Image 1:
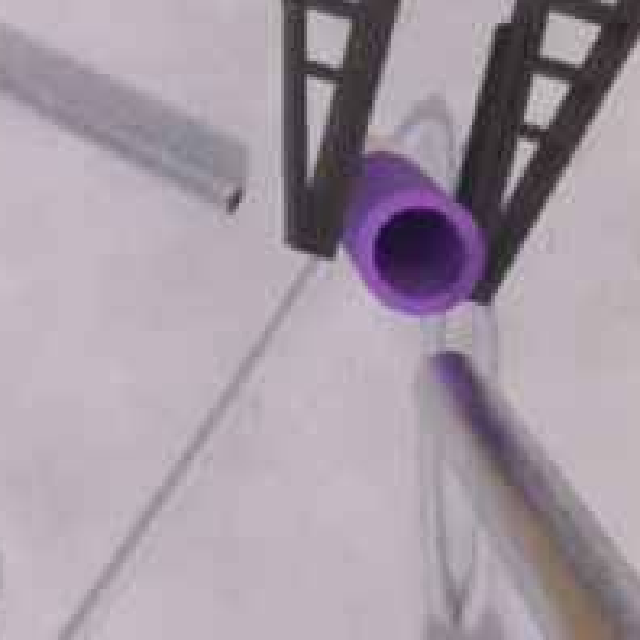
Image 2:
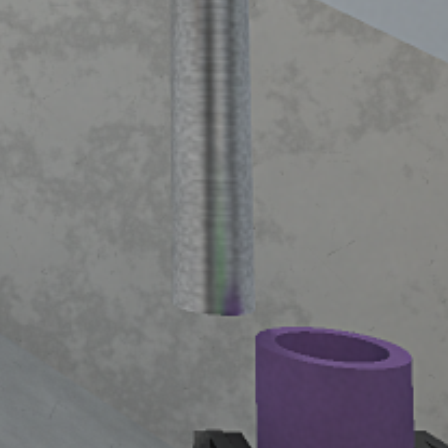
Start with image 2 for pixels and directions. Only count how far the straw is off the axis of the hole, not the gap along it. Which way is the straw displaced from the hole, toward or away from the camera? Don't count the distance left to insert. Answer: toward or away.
away
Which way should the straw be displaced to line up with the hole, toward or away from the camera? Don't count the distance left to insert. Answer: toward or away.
toward
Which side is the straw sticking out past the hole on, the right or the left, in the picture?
left
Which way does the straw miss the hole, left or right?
left
